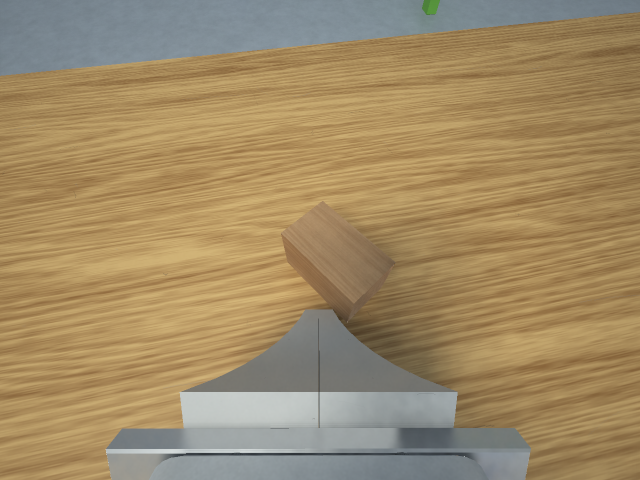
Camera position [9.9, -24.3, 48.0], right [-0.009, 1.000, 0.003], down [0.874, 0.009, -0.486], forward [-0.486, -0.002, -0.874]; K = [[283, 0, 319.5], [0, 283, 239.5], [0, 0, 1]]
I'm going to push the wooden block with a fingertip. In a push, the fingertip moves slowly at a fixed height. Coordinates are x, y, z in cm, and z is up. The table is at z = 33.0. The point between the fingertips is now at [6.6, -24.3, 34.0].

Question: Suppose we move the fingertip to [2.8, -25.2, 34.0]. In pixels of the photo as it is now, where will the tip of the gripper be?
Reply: [303, 250]

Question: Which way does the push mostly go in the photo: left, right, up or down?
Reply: up

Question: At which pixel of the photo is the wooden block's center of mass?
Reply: [334, 262]

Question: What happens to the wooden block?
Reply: It slides, and turns clockwise by about 20° (seen from above).

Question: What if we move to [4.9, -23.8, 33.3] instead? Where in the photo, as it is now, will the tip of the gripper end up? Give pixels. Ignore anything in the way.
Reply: [328, 290]
